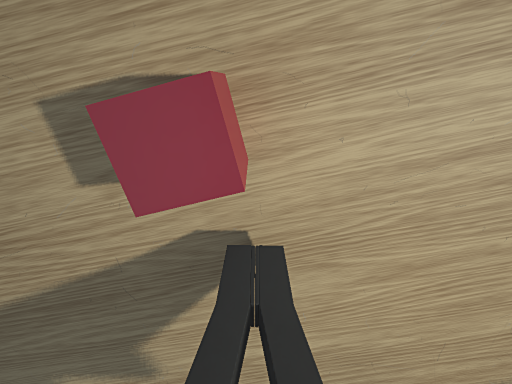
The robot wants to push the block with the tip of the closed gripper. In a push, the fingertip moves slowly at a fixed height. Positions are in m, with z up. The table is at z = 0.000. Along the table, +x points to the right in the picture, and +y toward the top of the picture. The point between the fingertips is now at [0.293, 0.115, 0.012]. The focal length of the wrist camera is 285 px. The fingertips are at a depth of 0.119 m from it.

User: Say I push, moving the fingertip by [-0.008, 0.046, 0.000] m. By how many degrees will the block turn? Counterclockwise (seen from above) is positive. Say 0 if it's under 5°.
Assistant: 20
